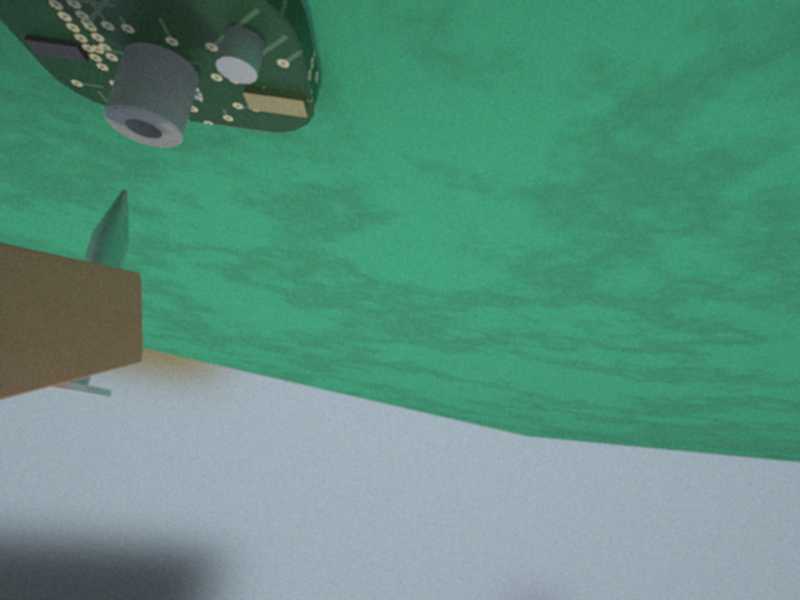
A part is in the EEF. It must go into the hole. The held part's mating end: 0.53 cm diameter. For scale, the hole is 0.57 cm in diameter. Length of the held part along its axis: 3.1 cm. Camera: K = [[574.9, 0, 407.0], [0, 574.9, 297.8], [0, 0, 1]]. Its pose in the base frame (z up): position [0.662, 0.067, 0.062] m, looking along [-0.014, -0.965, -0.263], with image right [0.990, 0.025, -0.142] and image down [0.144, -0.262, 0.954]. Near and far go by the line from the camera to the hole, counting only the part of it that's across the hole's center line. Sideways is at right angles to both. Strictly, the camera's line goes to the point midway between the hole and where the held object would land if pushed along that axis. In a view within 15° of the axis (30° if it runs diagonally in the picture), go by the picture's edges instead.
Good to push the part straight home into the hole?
Yes. It's lined up and straight, so slide it straight in.

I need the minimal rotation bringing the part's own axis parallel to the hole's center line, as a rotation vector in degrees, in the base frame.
[0, 0, 0]

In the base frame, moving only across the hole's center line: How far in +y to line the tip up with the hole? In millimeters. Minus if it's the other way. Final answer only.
0.0

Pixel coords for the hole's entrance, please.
(143, 129)

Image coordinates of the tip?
(125, 190)

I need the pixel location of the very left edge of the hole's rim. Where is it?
(124, 122)

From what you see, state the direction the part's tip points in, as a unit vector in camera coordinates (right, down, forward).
[0.14, -0.95, 0.26]

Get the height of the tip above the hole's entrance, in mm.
11.0

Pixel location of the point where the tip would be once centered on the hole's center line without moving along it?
(125, 190)

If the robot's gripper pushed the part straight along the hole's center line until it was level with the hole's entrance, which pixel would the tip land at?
(143, 129)

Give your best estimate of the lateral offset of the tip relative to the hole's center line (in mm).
0.0
